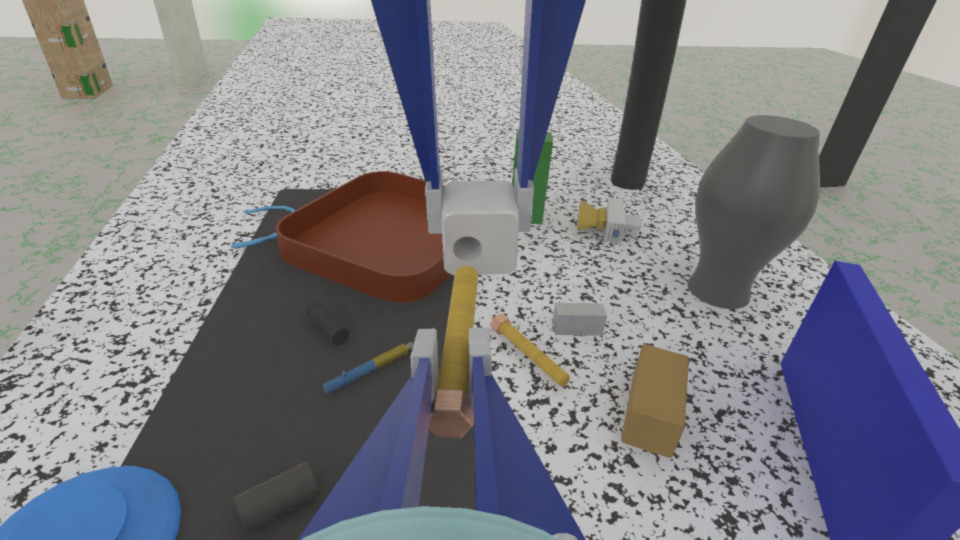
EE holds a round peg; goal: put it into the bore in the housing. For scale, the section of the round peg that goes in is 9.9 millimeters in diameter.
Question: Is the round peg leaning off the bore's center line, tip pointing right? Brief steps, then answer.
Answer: Tip at (466, 273)
50 mm back along its center line: (455, 362)
If it were straight, that would be at (467, 362)
The difference has a component of 12.0 px left
At about 2.89 px/mm, that's 12.0 / 2.89 = 4.2 mm
Its tail end leans asin(4.2 / 50) = 5° that way, so its tip points right
=> yes

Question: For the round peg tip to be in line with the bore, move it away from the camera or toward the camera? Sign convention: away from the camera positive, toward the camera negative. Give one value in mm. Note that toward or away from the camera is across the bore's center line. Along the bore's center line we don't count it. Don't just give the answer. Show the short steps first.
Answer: Tip at (466, 273), bore at (467, 248)
Gap along the axis ≈ 10.4 mm
Pushed straight in, it lands at (466, 258)
Its miss has a component of 10.1 px away from the camera
Scale that way ≈ 1.86 px/mm
Offset = 10.1 / 1.86 = 5.4 mm
=> -5.4

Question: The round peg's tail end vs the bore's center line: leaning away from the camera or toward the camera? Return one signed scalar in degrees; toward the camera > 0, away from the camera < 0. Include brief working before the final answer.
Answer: Tip at (466, 273)
50 mm back along its center line: (455, 362)
If it were straight, that would be at (467, 362)
The difference has a component of 0.2 px toward the camera
At about 1.97 px/mm, that's 0.2 / 1.97 = 0.1 mm
Its tail end leans asin(0.1 / 50) = 0° that way
=> 0
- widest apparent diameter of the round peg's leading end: 18 px
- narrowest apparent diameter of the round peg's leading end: 14 px
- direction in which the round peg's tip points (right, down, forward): [0.06, -0.61, 0.79]
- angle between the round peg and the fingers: 24°
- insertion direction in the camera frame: [-0.03, -0.61, 0.79]
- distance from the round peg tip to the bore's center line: 5.4 mm
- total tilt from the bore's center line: 5°
